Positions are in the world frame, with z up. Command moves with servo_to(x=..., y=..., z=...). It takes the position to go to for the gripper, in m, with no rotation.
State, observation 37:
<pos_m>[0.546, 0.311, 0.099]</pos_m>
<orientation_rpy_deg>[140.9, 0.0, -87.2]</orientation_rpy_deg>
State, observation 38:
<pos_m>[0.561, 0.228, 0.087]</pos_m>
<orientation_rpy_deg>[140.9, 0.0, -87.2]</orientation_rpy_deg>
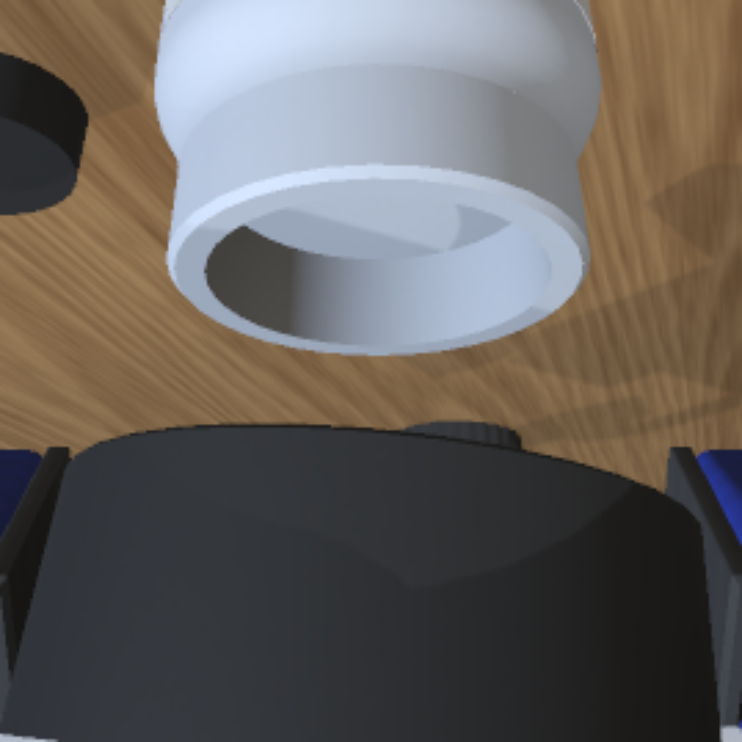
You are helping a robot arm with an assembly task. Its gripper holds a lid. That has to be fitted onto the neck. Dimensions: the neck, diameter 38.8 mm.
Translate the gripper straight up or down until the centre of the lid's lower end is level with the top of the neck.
servo_to(x=0.561, y=0.228, z=0.065)
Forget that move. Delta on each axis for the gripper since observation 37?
[0.015, -0.083, -0.012]
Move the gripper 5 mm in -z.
servo_to(x=0.561, y=0.228, z=0.082)
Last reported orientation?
[140.9, 0.0, -87.2]
